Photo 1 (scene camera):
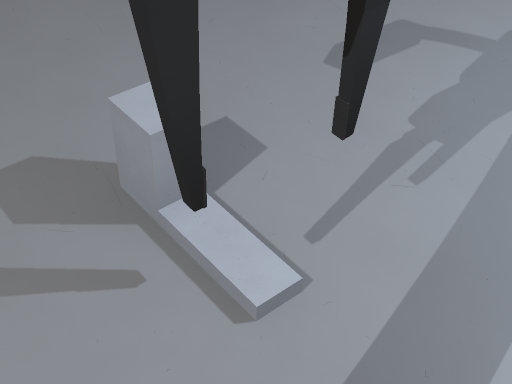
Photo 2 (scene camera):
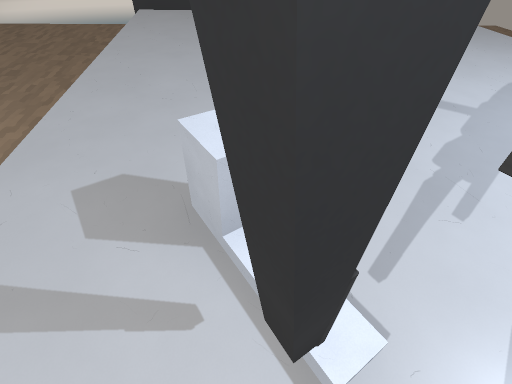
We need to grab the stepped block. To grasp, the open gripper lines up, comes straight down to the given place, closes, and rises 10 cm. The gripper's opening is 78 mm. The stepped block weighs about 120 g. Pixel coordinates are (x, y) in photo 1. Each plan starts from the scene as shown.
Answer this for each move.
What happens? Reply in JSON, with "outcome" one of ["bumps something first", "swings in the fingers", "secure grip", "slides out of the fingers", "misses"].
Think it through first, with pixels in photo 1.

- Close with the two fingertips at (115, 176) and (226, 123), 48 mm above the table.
Way in: clear.
The fingers overlap it by 19 mm from their tips.
Width at the pads: 31 mm
Once gripped, the pads press on it head-on.
Weight: about 120 g
Center of mass: (174, 177), 3 mm horizontally from the middle of where it's gripped
The pads can hold that.
Answer: {"outcome": "secure grip"}

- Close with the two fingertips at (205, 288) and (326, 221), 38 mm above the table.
Way in: clear.
Between the pads: nothing. They close 27 mm short of it.
Answer: {"outcome": "misses"}

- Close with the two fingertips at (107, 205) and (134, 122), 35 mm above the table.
Way in: clear.
The fingers overlap it by 32 mm from their tips.
They meet a corner or a slope.
That's too steep for friction to hold.
Answer: {"outcome": "slides out of the fingers"}
